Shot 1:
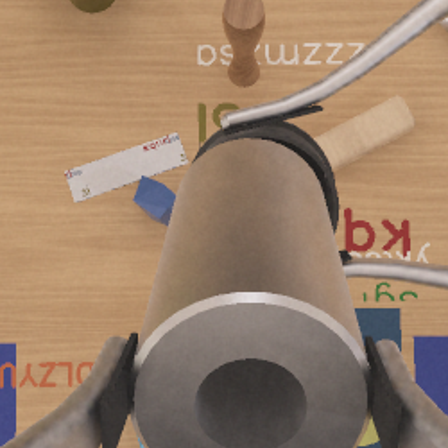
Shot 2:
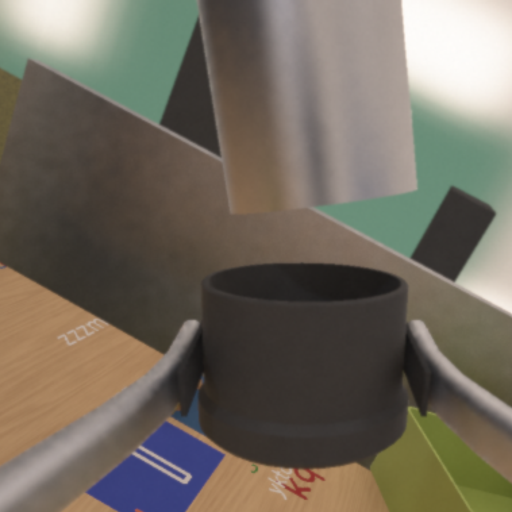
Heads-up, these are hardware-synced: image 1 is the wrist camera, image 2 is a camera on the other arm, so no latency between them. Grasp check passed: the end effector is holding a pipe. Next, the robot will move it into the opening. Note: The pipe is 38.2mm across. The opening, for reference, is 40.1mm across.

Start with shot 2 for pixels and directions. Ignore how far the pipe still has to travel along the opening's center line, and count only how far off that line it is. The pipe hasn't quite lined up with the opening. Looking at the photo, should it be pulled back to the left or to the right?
It should be pulled back to the left.
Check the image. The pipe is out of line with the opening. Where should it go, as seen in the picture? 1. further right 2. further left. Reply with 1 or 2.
2
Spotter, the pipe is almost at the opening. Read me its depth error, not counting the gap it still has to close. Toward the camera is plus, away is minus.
-2.3 mm
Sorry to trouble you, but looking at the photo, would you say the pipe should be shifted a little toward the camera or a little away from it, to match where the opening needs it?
toward
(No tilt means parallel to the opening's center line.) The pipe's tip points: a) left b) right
b
